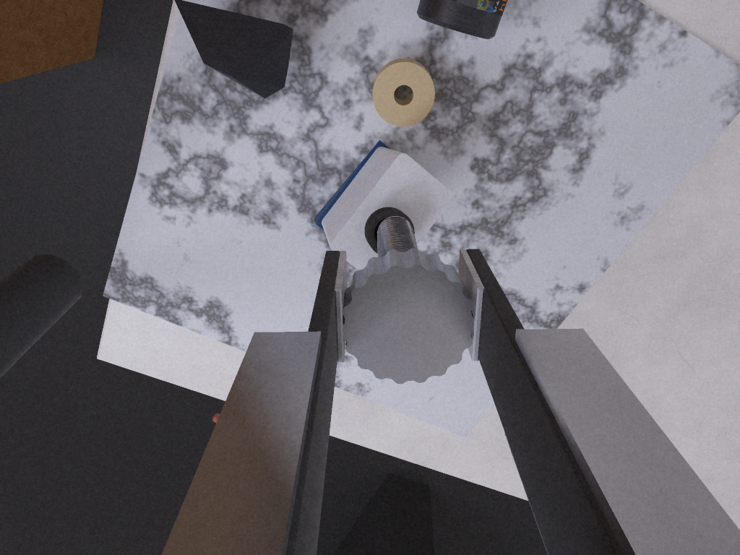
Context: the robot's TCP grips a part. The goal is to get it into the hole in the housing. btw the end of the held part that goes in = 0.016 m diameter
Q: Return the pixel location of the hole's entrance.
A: (391, 234)
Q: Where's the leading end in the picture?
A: (395, 232)
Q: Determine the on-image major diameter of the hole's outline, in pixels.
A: 33
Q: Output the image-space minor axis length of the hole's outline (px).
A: 31
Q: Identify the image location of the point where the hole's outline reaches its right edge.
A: (407, 233)
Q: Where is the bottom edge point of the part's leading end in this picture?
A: (394, 248)
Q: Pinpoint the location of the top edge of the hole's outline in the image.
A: (391, 217)
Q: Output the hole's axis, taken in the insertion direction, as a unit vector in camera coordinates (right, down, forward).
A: [-0.16, -0.29, 0.94]
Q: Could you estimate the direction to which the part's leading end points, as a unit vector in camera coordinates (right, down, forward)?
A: [0.00, -0.39, 0.92]
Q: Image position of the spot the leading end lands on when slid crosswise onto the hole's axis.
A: (407, 252)
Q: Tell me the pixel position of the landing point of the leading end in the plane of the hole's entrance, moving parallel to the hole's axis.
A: (380, 217)
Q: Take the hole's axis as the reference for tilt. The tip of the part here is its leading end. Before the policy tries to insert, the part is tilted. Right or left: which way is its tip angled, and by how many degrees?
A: Right, 8.9 degrees
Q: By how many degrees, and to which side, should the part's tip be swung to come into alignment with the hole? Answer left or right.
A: 8.9 degrees, left
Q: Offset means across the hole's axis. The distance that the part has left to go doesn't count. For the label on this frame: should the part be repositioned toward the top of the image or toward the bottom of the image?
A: Bottom
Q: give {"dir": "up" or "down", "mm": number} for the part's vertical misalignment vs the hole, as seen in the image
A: {"dir": "up", "mm": 8.9}
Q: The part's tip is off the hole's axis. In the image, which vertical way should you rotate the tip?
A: Down
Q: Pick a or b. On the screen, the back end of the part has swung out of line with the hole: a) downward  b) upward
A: a
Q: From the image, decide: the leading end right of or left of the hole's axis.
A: left
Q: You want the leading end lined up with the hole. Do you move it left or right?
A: right
